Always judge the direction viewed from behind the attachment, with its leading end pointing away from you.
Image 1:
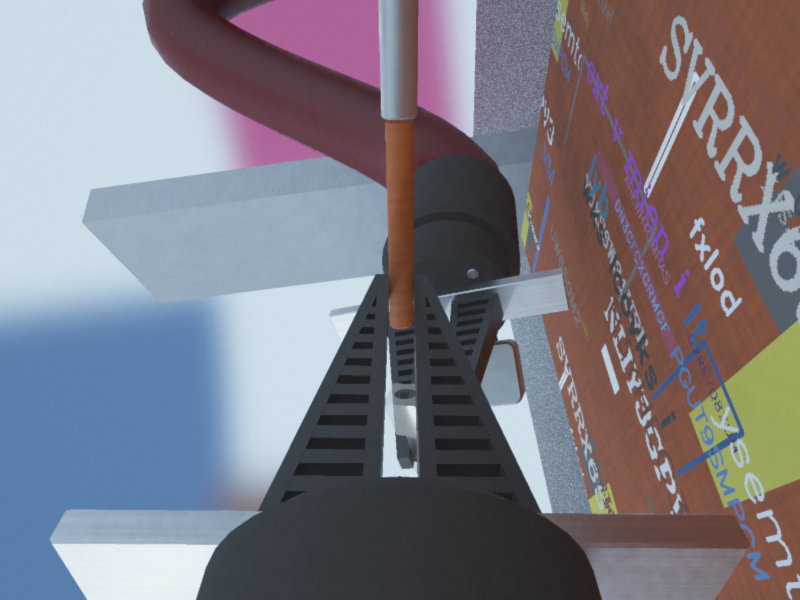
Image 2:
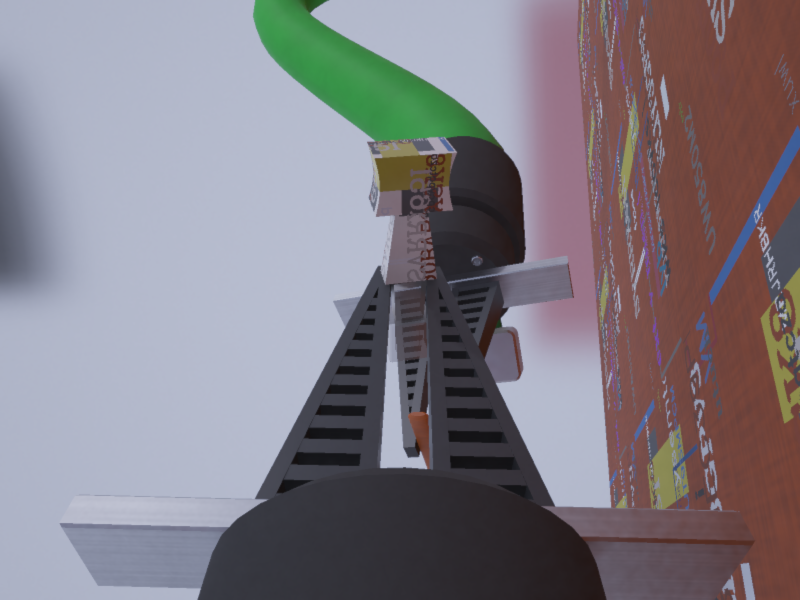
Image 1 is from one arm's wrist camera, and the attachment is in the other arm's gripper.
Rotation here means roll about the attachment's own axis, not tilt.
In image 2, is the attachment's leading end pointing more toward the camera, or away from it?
Away
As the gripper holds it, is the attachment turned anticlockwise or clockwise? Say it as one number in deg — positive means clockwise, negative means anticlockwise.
-13
